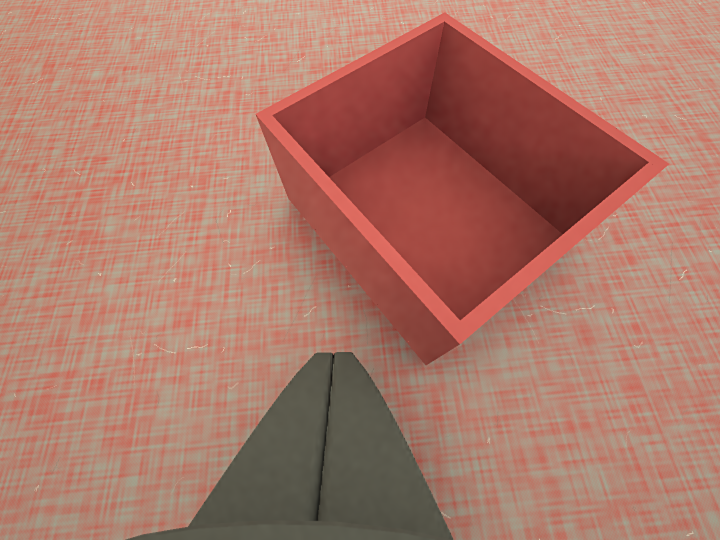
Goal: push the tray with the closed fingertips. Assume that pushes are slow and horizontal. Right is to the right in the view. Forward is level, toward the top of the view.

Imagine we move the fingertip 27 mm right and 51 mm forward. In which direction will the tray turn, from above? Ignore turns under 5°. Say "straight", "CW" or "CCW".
straight

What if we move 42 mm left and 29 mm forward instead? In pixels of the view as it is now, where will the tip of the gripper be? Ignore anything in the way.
(219, 277)

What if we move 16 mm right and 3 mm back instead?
(386, 371)

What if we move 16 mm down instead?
(338, 367)
